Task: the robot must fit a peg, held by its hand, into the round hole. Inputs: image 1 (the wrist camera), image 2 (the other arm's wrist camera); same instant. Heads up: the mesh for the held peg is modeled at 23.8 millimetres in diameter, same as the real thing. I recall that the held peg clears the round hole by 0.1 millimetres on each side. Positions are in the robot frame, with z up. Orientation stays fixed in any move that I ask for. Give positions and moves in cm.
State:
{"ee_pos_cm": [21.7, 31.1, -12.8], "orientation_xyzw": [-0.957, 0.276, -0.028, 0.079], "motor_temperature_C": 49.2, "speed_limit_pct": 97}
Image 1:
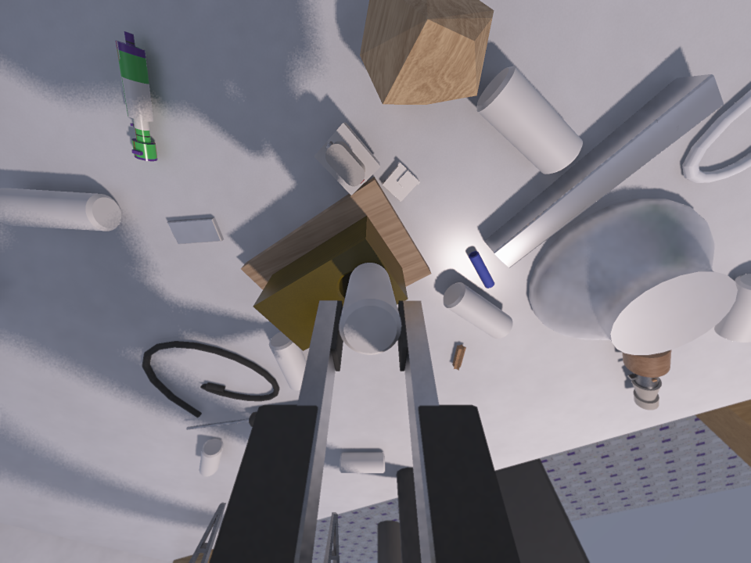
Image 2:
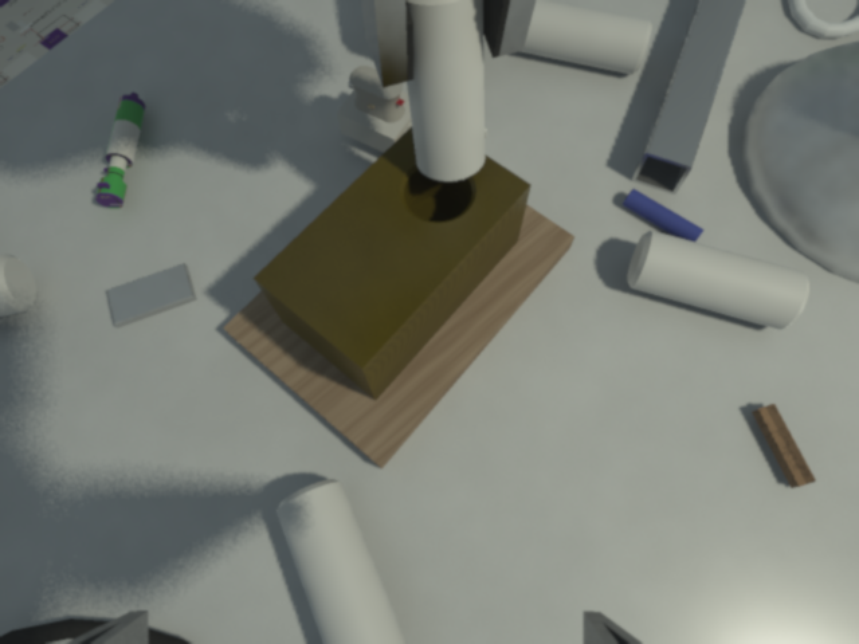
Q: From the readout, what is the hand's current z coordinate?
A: -12.8 cm

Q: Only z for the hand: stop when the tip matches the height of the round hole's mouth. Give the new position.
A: [21.7, 31.1, -13.1]
